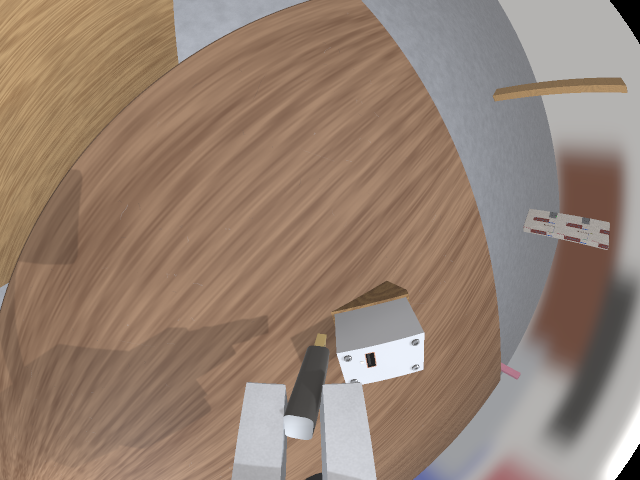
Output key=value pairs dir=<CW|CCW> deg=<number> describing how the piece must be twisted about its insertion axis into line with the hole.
dir=CCW deg=17

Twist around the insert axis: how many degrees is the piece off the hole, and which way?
17°, clockwise

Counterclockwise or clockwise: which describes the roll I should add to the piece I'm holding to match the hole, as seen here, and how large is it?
Counterclockwise, 17°.

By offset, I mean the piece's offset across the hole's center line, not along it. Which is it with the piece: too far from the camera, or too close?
Too close to the camera, 26 mm.

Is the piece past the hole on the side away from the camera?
No

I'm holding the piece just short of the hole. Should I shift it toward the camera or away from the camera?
I should shift it away from the camera.

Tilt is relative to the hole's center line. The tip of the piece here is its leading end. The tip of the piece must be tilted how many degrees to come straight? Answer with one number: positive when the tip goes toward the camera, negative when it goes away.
+10°

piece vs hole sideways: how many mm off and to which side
26 mm, left

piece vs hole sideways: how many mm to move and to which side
26 mm, right

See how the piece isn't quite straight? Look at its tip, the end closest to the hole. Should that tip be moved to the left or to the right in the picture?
Left
